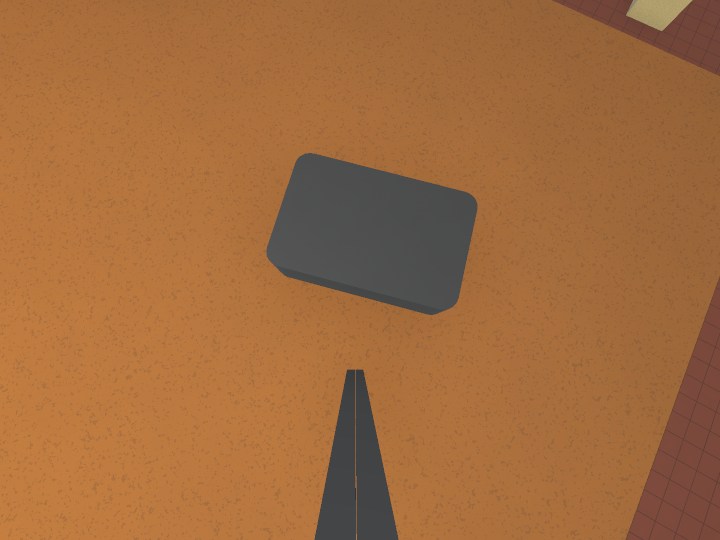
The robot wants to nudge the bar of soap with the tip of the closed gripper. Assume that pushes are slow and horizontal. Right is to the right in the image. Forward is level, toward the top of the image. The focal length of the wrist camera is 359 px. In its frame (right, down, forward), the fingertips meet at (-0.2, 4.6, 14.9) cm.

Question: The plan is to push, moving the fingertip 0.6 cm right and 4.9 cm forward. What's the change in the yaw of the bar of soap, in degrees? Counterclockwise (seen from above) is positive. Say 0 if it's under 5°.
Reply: 0

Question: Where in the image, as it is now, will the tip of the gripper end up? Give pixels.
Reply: (368, 265)

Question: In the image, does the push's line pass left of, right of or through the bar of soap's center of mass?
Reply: Through it

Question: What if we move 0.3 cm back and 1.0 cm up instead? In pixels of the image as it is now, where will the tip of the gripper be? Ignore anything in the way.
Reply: (355, 391)
